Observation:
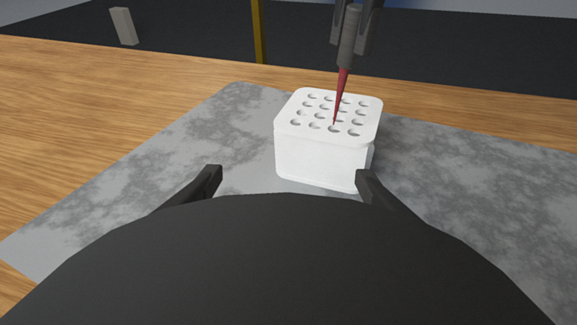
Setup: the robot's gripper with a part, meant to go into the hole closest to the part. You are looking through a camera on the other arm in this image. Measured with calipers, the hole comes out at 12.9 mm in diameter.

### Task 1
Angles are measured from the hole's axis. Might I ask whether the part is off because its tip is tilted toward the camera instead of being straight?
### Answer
No
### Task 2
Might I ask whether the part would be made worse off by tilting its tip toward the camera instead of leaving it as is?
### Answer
No
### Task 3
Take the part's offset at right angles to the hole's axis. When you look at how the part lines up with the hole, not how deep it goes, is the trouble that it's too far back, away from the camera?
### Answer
No
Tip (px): (333, 124)
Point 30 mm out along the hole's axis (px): (337, 97)
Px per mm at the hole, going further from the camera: 0.6
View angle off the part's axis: 53.3°
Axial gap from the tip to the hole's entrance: 7.7 mm
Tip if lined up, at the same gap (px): (335, 121)
